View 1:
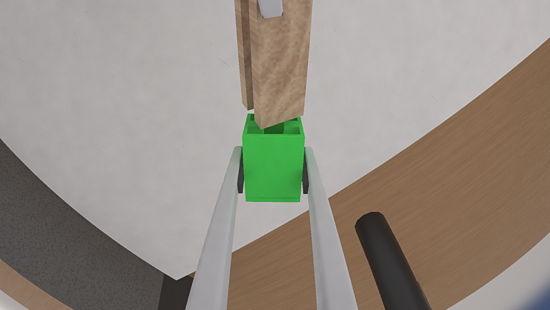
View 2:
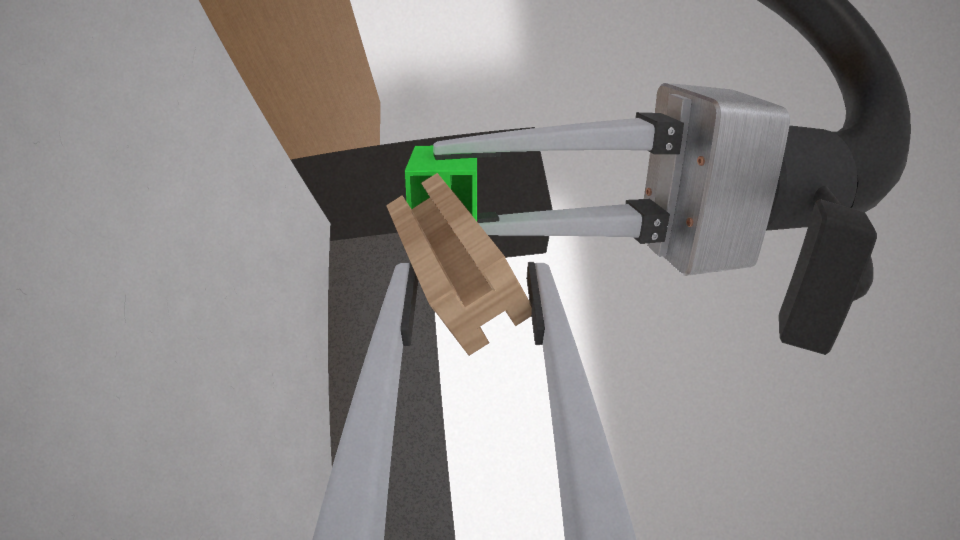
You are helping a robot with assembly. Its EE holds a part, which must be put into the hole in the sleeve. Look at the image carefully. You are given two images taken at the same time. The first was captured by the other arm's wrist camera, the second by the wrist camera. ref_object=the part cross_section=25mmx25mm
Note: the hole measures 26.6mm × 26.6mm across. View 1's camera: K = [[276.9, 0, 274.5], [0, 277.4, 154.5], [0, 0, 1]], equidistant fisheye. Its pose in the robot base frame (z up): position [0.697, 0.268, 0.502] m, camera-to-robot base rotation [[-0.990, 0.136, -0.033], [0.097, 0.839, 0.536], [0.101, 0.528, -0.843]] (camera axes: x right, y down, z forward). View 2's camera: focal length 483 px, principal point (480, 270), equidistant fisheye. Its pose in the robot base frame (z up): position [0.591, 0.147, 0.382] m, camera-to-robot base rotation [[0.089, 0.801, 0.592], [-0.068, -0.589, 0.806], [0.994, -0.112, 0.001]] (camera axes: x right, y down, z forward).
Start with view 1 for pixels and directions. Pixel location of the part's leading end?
(272, 109)

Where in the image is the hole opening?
(273, 123)

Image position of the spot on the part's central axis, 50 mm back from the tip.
(271, 22)

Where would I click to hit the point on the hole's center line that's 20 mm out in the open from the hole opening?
(274, 87)

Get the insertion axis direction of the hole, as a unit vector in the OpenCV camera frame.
[-0.01, 0.87, 0.49]

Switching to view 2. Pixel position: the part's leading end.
(426, 211)

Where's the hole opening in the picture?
(441, 204)

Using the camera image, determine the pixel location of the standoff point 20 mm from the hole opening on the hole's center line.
(438, 223)

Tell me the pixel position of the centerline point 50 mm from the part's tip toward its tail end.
(460, 267)

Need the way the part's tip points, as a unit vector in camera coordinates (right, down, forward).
[-0.32, -0.48, 0.82]

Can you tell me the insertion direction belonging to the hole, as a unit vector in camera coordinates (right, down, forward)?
[-0.02, -0.50, 0.87]

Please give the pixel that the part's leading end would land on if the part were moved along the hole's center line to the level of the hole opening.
(427, 206)

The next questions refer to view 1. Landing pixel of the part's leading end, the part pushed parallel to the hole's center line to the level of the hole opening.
(271, 118)

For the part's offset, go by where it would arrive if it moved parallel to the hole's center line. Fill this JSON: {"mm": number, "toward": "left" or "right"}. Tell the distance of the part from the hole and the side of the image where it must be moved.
{"mm": 1.0, "toward": "right"}

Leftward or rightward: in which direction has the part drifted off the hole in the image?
Leftward

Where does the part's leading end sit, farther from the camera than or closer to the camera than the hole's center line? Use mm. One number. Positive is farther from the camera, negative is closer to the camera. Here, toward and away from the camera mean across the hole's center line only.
6.4

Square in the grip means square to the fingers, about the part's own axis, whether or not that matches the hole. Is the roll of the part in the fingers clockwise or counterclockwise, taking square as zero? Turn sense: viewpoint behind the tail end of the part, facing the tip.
counterclockwise

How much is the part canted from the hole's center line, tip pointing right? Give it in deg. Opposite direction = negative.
0.5

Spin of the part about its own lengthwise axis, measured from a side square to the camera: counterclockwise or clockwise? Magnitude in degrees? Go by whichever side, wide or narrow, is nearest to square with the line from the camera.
counterclockwise, 26.6°

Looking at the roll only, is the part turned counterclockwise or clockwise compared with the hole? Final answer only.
counterclockwise

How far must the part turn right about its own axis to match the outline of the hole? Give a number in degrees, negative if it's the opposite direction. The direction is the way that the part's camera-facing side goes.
-27.3

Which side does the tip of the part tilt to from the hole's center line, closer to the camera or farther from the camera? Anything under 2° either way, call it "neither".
farther

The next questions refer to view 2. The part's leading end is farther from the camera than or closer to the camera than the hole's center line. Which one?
farther

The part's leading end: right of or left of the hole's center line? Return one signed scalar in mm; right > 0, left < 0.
-6.1

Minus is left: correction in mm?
6.1 mm
